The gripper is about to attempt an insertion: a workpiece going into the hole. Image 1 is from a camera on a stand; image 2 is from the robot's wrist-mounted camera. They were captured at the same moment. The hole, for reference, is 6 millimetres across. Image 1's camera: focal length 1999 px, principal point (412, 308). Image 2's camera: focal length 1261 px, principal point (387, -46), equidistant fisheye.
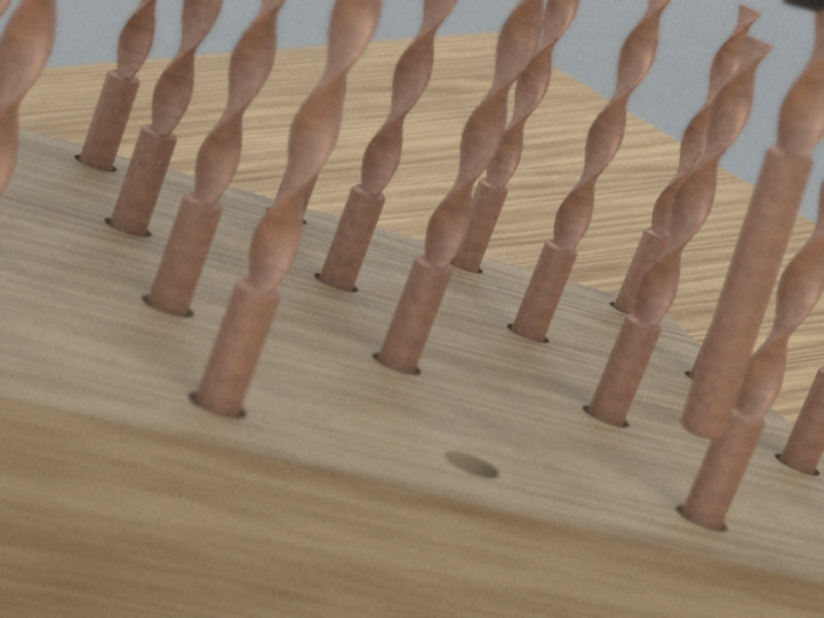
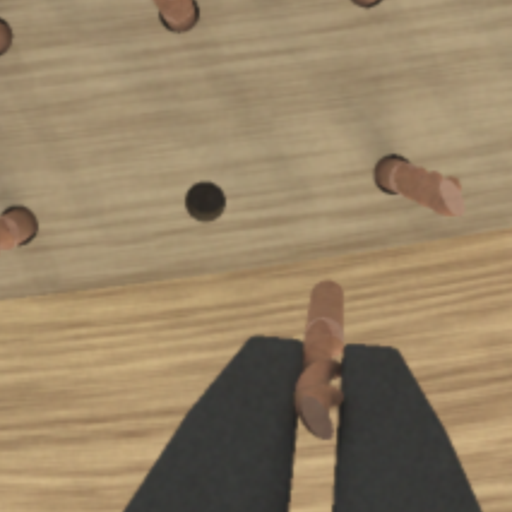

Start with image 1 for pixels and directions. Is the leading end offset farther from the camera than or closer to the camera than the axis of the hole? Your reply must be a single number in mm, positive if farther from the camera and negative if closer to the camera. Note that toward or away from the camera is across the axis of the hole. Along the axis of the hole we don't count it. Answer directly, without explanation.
-5.2

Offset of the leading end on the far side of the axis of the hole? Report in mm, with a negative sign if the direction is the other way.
-5.2

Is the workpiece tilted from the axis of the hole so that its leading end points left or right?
right

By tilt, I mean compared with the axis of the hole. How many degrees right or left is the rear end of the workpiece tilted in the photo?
5° left.

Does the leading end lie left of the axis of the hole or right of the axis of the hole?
right

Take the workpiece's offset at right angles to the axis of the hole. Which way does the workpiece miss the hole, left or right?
right

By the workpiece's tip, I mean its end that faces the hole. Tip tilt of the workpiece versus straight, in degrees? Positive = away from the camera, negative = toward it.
+3°

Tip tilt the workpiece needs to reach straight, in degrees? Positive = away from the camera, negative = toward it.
-3°

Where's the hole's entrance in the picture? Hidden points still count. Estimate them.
(471, 464)

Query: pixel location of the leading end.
(701, 431)

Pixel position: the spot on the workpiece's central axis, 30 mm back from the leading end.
(797, 135)

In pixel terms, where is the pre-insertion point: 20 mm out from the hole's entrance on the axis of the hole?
(542, 284)

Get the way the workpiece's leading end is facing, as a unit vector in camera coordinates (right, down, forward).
[-0.25, 0.93, 0.28]

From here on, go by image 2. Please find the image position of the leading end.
(327, 296)

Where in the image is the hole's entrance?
(205, 201)

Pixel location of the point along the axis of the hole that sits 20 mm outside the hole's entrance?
(203, 213)

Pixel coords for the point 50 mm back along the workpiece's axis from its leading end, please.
(320, 382)

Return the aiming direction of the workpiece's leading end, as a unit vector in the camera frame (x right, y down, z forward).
[-0.03, 0.10, 0.99]

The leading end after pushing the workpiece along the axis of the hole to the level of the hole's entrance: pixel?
(319, 282)

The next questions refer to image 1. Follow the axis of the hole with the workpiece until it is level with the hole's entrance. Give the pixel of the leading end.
(649, 555)

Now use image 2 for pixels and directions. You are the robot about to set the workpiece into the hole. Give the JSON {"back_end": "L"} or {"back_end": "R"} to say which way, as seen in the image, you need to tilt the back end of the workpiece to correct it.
{"back_end": "R"}

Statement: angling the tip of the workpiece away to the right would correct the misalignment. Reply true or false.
false

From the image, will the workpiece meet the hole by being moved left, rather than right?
Yes

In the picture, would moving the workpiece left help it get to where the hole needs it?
Yes
